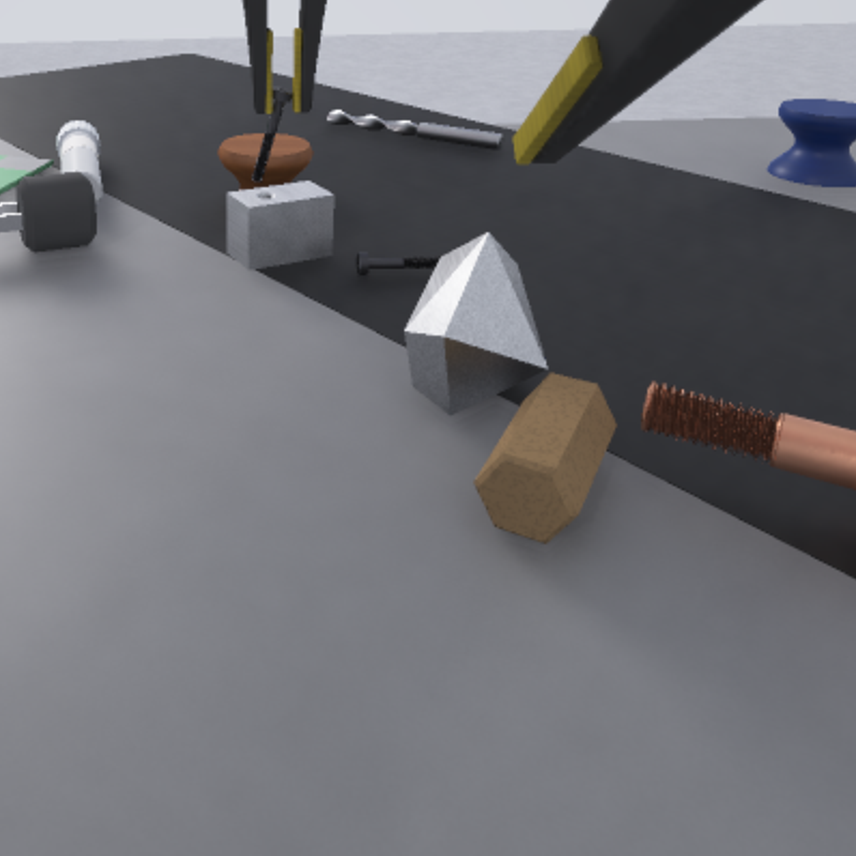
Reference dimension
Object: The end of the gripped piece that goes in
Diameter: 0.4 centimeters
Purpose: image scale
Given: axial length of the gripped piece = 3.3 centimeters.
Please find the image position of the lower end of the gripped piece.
(256, 180)

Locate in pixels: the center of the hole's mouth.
(265, 195)

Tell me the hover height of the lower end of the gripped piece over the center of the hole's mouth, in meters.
0.0063

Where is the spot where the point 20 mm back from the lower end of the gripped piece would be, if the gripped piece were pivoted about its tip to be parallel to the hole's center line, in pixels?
(257, 124)

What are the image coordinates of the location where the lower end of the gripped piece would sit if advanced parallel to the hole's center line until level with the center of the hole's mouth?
(256, 197)

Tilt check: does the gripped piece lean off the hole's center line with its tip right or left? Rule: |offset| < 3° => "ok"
left

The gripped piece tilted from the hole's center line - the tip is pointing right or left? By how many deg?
15° left

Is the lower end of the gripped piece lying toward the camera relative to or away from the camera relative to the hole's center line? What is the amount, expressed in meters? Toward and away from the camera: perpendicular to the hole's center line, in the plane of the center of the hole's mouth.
Unclear from this view: somewhere between 0.0100 m toward and 0.0000 m. I'd look again from closer, or from another side.
